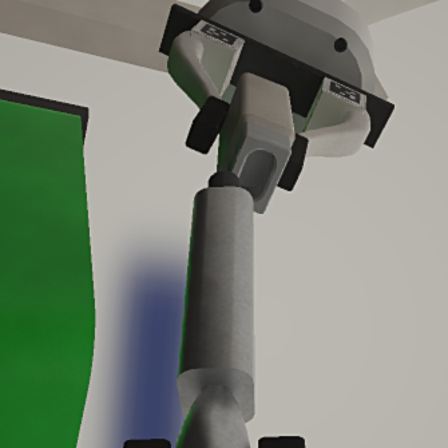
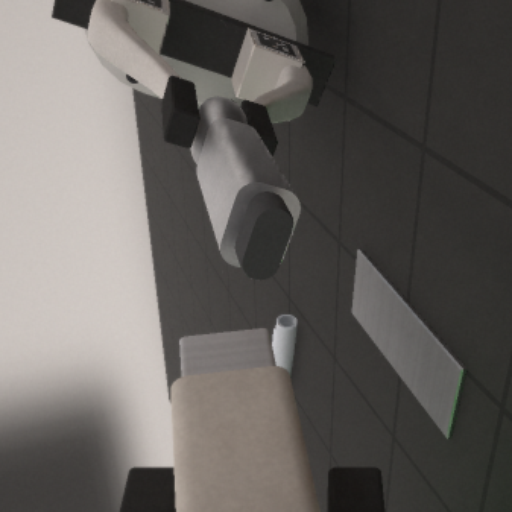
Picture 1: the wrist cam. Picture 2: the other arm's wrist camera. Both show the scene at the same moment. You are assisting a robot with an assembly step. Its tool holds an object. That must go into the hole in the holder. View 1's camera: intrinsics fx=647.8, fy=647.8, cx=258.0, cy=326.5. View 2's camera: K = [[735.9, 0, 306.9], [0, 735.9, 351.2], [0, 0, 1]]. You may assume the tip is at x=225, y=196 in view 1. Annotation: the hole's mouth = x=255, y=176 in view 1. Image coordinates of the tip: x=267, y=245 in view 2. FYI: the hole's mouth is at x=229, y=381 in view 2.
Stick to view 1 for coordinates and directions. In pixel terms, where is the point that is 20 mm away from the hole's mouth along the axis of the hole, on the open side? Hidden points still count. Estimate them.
x=256, y=215

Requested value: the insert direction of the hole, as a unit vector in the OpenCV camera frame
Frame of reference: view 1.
[-0.02, -0.63, 0.77]

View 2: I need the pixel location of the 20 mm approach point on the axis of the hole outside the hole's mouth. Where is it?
x=218, y=300

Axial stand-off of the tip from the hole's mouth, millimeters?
26.9 mm

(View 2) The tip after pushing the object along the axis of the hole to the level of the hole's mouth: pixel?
x=291, y=345

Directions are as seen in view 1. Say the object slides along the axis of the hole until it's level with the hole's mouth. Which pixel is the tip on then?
x=227, y=144

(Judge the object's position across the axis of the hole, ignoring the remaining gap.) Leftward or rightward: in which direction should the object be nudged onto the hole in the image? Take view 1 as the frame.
Rightward

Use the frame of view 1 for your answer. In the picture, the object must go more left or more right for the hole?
More right

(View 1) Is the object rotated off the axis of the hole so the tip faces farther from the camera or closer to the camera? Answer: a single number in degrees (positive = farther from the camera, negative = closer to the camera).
-10.0

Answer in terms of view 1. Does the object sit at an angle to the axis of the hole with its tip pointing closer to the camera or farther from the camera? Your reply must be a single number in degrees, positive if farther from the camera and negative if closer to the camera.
-10.0

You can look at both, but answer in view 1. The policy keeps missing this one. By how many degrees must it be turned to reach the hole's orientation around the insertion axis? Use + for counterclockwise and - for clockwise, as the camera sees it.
-22.4°

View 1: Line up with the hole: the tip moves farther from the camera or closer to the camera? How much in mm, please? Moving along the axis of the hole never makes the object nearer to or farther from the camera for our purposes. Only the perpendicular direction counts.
farther, 8.5 mm

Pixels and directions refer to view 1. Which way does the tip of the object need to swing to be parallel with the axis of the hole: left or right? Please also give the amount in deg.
left, 0.3°

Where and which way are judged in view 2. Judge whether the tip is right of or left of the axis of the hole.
right

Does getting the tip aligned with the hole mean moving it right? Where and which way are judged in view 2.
no
